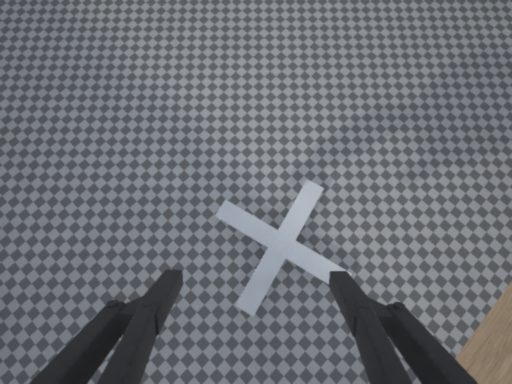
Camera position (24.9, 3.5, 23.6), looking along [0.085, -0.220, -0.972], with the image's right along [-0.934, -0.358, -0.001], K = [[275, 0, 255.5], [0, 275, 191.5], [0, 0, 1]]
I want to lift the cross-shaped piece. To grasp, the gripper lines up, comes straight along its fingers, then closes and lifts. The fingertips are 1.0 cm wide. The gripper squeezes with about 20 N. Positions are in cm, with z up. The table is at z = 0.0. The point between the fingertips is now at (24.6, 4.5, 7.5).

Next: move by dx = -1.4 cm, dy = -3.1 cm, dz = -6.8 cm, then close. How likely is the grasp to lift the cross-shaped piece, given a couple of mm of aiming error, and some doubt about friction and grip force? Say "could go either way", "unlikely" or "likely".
could go either way
